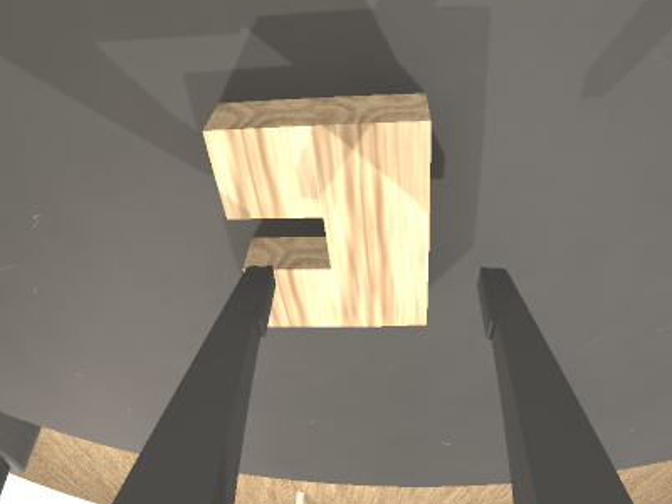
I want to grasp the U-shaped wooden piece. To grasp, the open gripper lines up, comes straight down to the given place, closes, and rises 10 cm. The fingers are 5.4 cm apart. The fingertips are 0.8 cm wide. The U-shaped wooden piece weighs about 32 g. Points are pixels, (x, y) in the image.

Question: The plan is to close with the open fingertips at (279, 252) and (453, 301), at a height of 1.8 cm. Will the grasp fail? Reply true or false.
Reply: true
